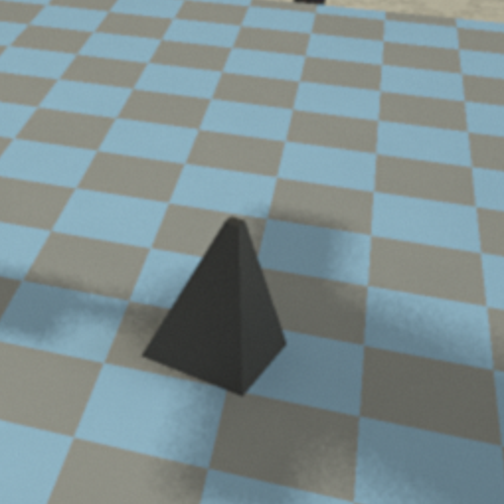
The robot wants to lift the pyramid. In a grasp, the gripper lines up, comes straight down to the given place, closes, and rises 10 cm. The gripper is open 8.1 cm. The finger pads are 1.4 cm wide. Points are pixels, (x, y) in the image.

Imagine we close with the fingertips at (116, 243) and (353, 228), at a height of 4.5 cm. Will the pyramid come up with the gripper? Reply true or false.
true
